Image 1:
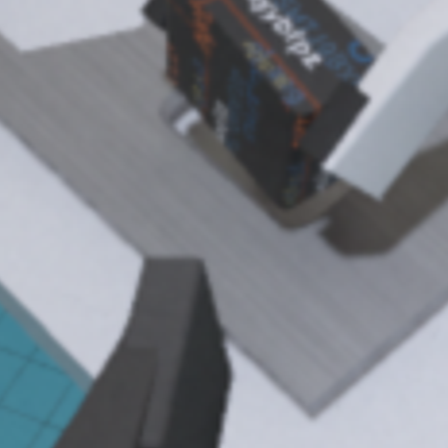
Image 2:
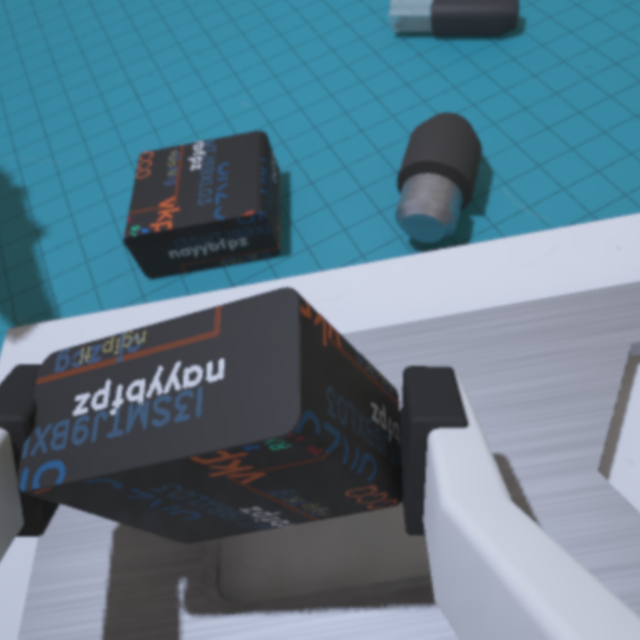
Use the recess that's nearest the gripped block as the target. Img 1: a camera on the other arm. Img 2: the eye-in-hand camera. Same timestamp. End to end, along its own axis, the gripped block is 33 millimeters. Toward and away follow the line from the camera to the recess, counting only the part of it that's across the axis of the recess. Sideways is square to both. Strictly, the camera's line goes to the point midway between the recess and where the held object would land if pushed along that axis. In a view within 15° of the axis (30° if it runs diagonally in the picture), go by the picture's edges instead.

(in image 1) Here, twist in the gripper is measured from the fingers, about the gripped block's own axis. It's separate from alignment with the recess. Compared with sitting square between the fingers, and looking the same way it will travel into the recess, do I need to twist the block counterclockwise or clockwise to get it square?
clockwise

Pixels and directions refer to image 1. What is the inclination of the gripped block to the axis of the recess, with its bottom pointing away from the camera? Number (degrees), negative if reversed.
9

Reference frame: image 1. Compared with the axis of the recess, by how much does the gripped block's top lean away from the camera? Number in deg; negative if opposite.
-9

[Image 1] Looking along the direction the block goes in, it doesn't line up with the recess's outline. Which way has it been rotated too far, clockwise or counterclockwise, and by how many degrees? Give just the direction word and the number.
clockwise 4

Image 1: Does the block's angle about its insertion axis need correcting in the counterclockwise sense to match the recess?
Yes.

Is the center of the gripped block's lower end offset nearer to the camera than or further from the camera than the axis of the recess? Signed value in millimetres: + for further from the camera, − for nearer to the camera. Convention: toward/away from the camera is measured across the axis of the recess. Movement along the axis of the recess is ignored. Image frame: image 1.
-6.3

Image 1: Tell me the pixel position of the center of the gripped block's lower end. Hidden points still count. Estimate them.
(260, 118)

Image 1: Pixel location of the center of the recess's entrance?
(267, 135)

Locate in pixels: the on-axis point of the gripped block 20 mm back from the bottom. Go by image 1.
(268, 58)

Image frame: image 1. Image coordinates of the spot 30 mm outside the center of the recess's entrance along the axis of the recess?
(241, 35)

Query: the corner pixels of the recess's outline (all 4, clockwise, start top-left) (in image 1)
(160, 109), (243, 51), (378, 161), (294, 227)

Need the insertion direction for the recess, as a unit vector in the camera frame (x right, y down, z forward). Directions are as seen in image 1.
[0.00, 0.54, 0.84]

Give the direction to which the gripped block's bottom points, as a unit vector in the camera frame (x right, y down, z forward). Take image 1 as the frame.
[-0.24, 0.45, 0.86]

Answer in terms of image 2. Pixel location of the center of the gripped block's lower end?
(286, 463)

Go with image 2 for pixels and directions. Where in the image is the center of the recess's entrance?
(338, 512)

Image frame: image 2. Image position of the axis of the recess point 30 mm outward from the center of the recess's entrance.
(293, 429)

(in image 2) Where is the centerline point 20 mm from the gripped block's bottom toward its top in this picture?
(216, 423)

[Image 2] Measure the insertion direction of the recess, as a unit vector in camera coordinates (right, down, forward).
[0.17, 0.65, 0.74]

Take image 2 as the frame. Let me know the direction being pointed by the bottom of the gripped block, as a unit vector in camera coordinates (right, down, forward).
[0.38, 0.51, 0.77]

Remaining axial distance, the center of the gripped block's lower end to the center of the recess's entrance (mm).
13.1 mm

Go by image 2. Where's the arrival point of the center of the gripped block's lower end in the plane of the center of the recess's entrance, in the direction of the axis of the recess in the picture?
(306, 496)

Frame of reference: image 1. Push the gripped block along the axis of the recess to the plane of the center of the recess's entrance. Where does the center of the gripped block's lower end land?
(271, 159)

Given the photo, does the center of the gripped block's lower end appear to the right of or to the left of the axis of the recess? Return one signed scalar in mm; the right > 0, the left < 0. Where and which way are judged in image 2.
-3.2

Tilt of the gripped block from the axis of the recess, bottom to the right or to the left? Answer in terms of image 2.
Right

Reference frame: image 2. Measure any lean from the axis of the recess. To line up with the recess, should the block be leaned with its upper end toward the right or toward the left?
Its upper end should be leaned toward the right.
